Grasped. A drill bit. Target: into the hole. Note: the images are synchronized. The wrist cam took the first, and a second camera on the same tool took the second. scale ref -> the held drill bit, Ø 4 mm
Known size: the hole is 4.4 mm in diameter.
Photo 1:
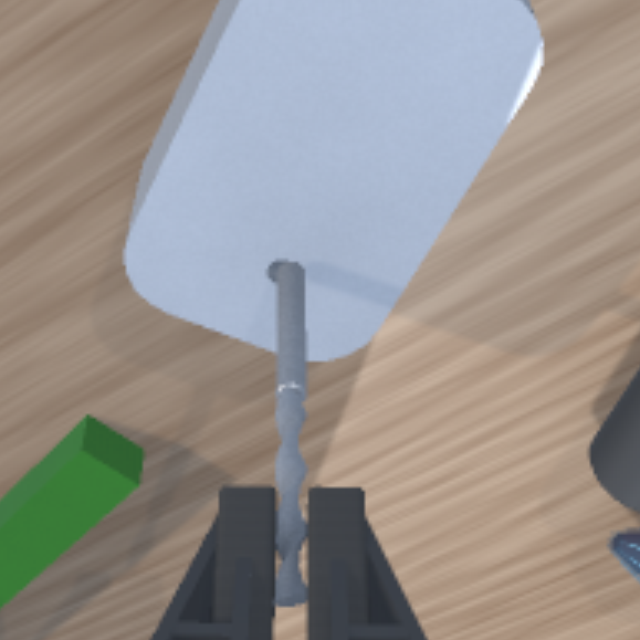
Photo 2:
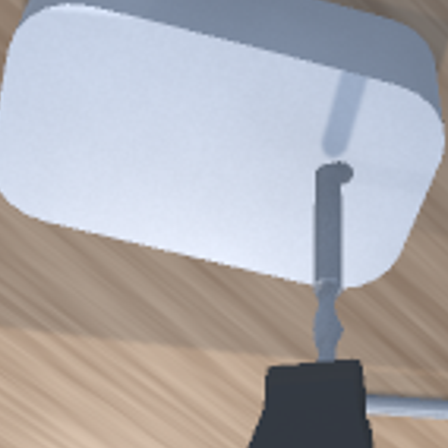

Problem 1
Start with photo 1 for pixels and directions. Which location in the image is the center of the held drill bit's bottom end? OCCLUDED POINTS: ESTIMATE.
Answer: [291, 270]
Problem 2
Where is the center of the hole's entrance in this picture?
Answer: [282, 272]
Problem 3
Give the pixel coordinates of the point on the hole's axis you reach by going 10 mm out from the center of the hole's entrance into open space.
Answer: [280, 313]
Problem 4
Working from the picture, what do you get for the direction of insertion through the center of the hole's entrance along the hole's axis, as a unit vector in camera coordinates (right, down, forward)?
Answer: [0.01, -0.64, 0.77]
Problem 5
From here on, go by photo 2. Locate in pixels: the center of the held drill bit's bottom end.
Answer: [328, 173]
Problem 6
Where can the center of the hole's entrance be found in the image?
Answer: [339, 173]
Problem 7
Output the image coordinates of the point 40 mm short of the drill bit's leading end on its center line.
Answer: [328, 350]
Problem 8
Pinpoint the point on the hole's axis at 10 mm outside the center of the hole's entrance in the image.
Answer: [339, 211]
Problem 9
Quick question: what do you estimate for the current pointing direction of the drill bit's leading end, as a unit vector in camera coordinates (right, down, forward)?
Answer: [0.01, -0.63, 0.78]
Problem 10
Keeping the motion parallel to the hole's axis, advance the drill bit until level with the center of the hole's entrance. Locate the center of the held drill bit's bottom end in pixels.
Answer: [328, 167]
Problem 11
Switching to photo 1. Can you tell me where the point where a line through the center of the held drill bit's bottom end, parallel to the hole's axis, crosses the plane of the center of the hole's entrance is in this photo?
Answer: [291, 264]
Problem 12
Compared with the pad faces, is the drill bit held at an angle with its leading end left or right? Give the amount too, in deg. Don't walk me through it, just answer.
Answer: Left, 1 degree
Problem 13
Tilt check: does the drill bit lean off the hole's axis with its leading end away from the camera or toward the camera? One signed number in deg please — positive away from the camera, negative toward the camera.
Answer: -1
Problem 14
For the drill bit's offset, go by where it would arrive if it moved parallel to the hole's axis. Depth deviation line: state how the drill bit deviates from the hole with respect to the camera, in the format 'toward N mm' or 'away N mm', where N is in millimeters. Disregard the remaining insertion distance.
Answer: toward 2 mm
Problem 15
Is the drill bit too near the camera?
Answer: Yes
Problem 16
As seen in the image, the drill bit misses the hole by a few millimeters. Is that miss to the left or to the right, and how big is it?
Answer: To the right, 1 mm
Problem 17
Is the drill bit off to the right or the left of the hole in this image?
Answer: The right
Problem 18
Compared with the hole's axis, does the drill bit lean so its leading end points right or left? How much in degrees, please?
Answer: Left, 1 degree
